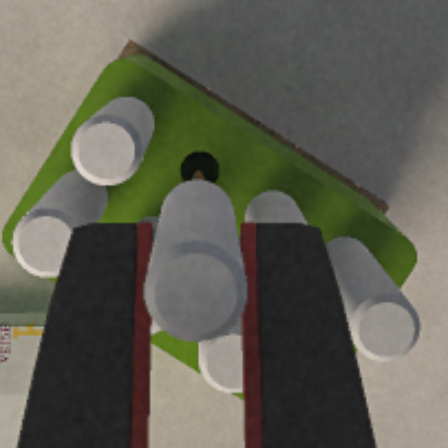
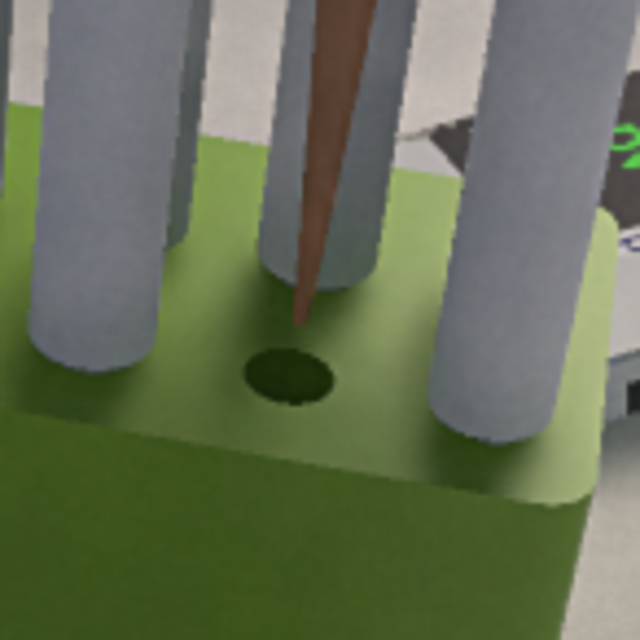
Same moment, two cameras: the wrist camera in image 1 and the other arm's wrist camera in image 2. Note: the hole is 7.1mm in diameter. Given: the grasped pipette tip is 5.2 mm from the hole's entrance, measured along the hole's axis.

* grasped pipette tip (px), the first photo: (198, 174)
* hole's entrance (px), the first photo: (200, 170)
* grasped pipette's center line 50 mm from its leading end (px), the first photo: (197, 221)
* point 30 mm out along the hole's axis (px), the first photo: (200, 194)
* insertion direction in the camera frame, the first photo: [0.00, -0.13, 0.99]
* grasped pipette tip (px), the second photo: (300, 320)
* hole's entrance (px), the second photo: (289, 376)
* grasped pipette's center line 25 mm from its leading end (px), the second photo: (342, 31)
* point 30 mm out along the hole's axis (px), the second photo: (336, 35)
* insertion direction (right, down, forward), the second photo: [-0.10, 0.77, 0.63]
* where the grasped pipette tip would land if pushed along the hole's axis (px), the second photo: (292, 376)
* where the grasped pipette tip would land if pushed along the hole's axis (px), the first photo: (198, 170)

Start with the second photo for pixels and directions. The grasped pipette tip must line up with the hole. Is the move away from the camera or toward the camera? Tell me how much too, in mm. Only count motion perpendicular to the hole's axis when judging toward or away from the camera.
toward, 0.1 mm

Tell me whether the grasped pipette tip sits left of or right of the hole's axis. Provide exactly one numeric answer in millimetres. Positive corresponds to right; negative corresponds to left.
0.3
